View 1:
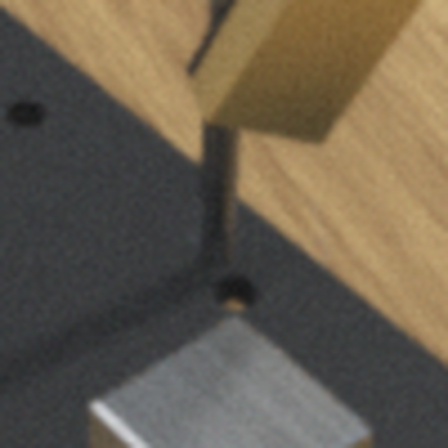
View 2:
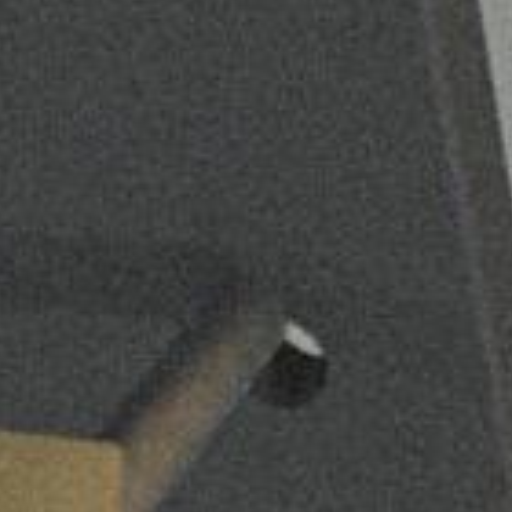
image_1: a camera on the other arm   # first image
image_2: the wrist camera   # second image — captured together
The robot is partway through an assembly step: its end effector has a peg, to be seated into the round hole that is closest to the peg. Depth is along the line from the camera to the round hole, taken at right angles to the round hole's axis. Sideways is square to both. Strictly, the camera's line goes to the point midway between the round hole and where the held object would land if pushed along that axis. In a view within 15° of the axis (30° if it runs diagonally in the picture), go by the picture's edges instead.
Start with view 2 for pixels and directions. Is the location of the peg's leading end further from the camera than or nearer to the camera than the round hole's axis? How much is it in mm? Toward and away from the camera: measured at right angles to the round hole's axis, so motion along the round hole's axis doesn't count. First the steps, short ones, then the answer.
View 2: tip at (249, 308), round hole at (277, 364)
View 1: tip at (213, 261), round hole at (236, 291)
Let g be the gap along the axis, d the offset away from view 2's camera, and s the offset to the right in view 2
s ≈ -2.6 mm
In view 2 it looks -1.2 mm out along the axis: 0.67 g + 0.74 d + 0.01 s = -1.2
In view 1 it looks 3.1 mm out along the axis: 0.69 g - 0.72 d + 0.02 s = 3.1
Solving: g = 1.5 mm, d = -2.9 mm
Answer: Nearer, 2.9 mm

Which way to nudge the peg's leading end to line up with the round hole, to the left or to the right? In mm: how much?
Right, 2.6 mm

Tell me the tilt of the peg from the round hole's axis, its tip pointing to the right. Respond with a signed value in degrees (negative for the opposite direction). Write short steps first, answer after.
Tip at (249, 308)
10 mm back along its center line: (152, 433)
If it were straight, that would be at (152, 433)
The difference has a component of 0.0 px to the left
At about 22.83 px/mm, that's 0.0 / 22.83 = 0.0 mm
Its rear end leans asin(0.0 / 10) = 0° that way
Answer: 0

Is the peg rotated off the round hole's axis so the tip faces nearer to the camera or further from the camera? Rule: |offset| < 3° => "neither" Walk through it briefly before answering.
If it were straight, the peg would be seen about 42° from end-on
It's seen about 42° from end-on
Its rear end leans 42 - 42 = 0°
Answer: neither

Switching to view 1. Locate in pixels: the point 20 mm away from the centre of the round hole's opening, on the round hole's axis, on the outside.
(245, 159)

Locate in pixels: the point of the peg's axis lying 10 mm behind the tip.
(217, 196)

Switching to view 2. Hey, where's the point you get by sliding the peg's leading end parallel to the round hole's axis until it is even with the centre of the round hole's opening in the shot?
(262, 290)

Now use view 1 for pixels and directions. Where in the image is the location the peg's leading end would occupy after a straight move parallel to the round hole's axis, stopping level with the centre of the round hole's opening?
(213, 270)
